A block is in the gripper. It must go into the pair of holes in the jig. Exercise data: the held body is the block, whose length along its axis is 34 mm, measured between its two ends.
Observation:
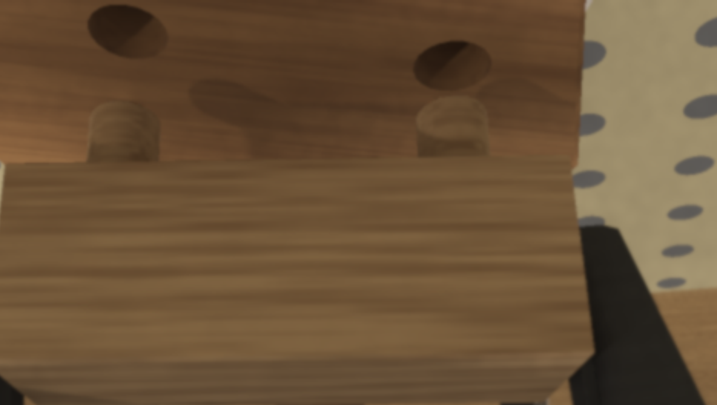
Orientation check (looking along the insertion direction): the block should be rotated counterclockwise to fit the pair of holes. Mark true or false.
False
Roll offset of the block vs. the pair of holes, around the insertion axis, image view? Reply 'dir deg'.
ccw 7
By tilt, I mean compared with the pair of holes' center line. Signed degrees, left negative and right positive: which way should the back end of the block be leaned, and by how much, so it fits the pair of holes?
-3°
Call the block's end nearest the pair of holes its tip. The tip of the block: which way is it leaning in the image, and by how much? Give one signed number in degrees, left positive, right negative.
3°
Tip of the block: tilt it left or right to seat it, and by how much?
Right by 3°
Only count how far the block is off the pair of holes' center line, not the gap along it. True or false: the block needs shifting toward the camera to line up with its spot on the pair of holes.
True
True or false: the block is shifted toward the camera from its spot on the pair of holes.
False
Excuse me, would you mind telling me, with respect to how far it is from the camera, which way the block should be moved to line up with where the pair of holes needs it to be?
Nearer the camera
